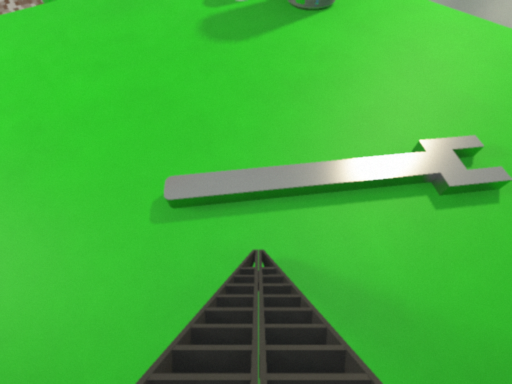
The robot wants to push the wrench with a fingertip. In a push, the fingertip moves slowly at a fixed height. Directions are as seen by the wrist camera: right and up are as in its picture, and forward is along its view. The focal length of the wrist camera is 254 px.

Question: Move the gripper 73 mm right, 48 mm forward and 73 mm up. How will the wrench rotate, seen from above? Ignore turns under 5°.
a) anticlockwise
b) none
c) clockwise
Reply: c

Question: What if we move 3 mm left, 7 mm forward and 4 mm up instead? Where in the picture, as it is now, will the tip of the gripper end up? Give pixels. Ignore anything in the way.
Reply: [253, 244]
